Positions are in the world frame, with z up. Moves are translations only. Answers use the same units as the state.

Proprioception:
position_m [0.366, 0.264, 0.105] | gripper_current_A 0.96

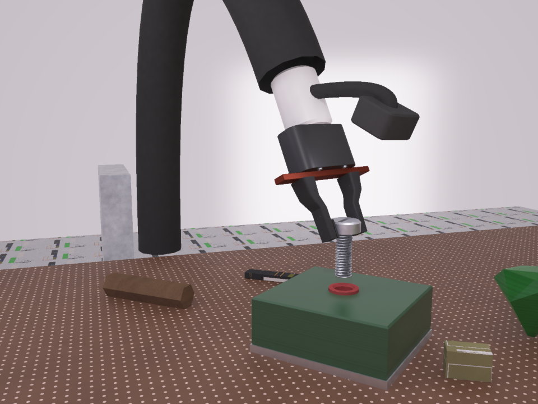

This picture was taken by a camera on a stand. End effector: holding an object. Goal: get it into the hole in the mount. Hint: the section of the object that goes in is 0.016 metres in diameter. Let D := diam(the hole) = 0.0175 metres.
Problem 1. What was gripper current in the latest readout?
0.96 A
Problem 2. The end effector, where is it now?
[0.366, 0.264, 0.105]
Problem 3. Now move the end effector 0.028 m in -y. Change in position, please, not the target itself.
[0.000, -0.028, 0.000]
